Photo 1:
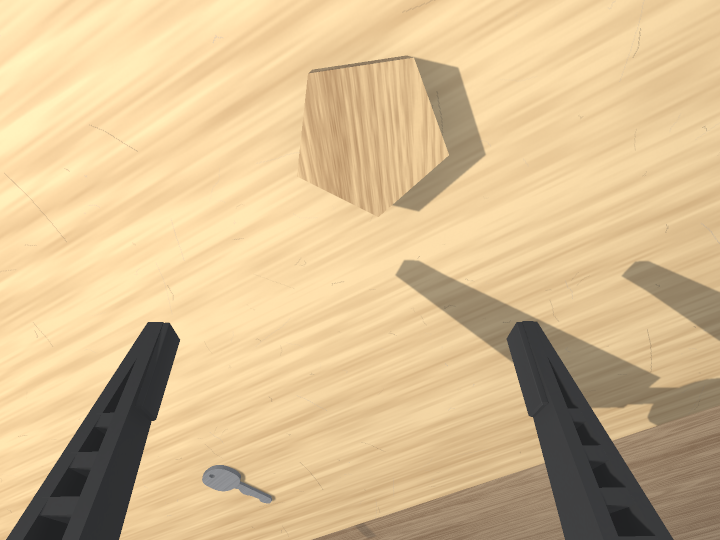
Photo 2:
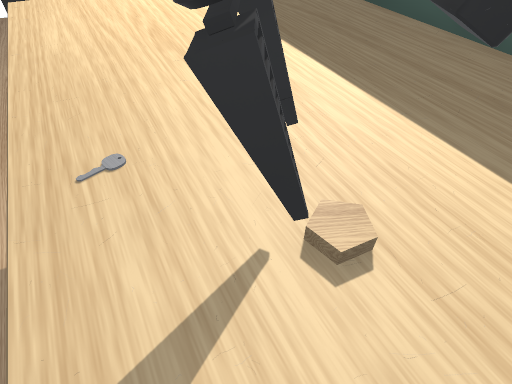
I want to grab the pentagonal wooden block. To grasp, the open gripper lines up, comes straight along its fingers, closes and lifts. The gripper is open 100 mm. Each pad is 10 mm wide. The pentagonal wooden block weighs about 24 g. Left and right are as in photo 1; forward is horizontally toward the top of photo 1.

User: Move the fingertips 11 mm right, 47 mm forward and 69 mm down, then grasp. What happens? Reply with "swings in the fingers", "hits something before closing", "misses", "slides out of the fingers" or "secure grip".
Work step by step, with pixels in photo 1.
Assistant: Open fingertips: (242, 118) and (500, 122)
Their height above the table: 6 mm
Way in: clear.
The fingers overlap it by 14 mm from their tips.
Width at the pads: 55 mm
Once gripped, the pads press on it about 20° from head-on.
Weight: about 24 g
Center of mass: (368, 135)
The pads can hold that.
Answer: secure grip
